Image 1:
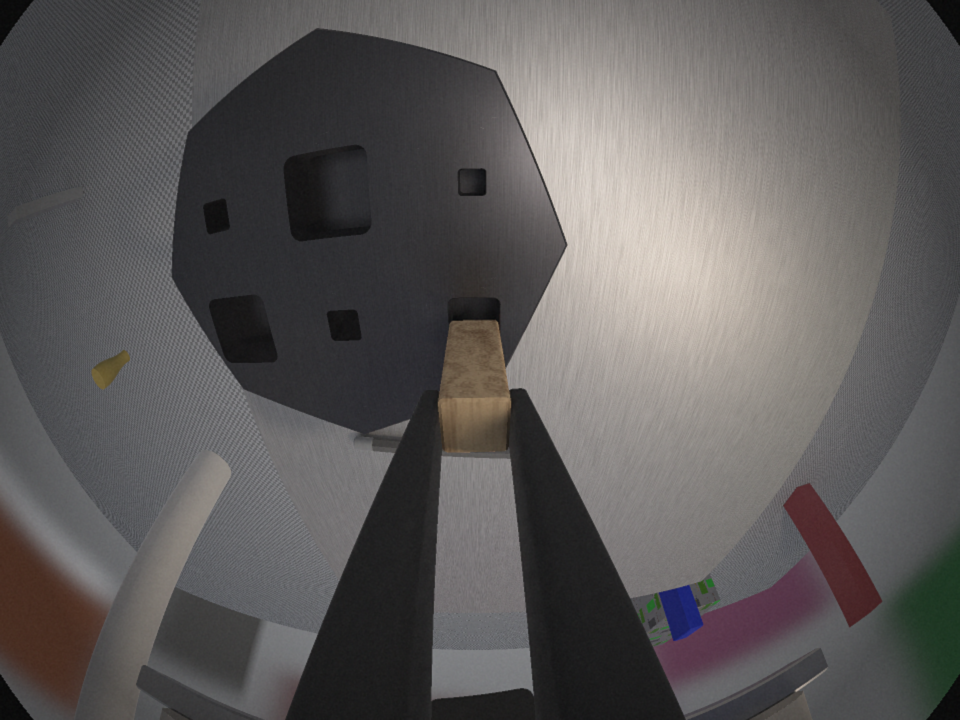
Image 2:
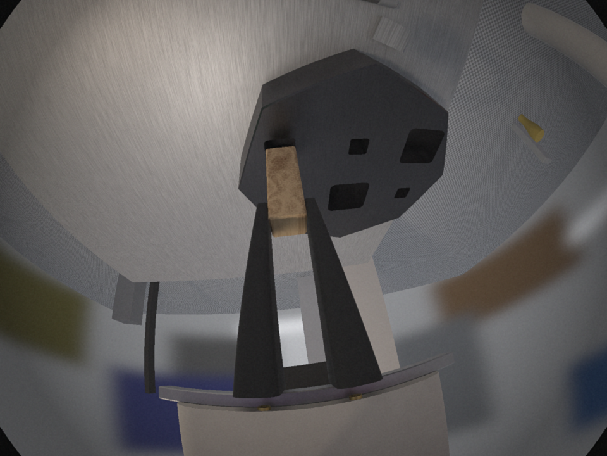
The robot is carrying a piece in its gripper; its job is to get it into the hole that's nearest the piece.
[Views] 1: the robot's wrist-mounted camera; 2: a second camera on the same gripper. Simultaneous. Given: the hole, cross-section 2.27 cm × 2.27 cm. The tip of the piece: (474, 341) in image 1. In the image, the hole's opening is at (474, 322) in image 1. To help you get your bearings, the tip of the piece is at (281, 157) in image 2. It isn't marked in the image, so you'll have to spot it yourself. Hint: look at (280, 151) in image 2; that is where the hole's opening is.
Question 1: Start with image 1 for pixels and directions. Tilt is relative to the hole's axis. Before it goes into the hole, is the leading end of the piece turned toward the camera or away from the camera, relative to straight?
away
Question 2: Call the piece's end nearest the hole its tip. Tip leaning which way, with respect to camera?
Away from the camera.
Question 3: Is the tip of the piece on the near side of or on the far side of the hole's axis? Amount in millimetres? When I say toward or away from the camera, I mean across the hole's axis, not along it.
Far side, 3.7 mm
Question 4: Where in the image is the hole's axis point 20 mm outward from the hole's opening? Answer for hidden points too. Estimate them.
(474, 342)
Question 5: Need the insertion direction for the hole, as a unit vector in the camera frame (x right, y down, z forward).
[-0.02, -0.50, 0.87]
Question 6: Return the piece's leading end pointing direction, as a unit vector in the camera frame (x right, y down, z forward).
[-0.02, -0.47, 0.88]
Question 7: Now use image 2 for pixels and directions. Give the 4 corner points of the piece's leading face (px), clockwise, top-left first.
(267, 149), (294, 146), (294, 166), (269, 168)
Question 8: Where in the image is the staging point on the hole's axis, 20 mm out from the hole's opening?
(282, 168)
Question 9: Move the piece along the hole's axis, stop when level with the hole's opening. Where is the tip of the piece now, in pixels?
(280, 147)
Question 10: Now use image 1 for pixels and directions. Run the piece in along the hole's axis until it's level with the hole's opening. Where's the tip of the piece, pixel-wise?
(474, 329)
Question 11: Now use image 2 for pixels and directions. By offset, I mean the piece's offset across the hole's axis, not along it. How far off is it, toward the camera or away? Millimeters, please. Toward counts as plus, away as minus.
+3.7 mm
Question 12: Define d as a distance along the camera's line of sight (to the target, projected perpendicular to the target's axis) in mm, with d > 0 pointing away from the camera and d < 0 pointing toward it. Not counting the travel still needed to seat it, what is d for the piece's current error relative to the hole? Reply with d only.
-3.7
